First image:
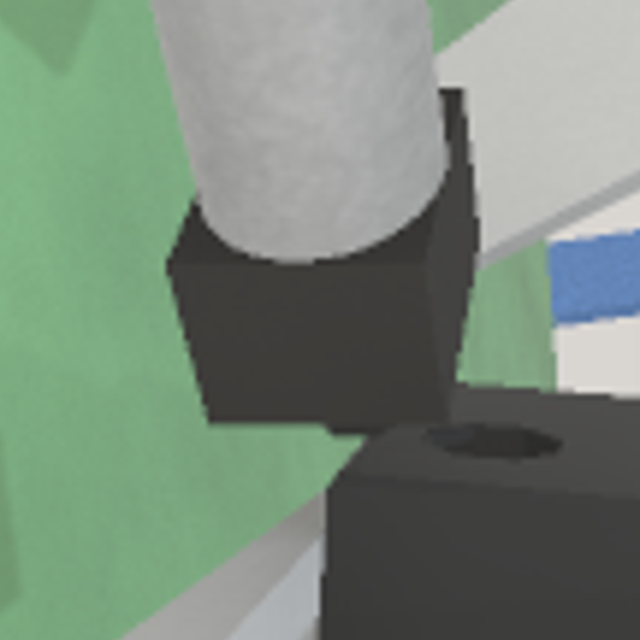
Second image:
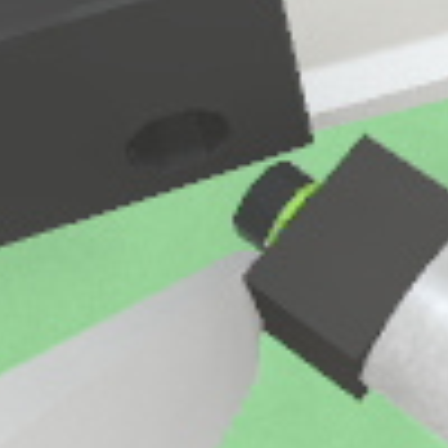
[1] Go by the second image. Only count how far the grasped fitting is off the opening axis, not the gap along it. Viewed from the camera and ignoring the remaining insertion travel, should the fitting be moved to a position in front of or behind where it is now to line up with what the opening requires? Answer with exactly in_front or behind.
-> in_front

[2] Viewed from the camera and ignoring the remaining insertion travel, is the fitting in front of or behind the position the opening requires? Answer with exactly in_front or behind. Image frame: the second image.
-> behind

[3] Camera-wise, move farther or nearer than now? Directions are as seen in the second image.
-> Nearer

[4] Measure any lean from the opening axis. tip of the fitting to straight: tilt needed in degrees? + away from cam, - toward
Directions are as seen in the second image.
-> +4.5°

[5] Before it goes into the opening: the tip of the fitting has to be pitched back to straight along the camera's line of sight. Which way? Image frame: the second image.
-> Away from the lens

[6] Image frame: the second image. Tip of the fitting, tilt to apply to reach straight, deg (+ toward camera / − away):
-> -4.5°

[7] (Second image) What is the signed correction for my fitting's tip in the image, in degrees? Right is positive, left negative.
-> 34.1°

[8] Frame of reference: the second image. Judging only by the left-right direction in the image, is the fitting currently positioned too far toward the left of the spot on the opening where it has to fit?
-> No
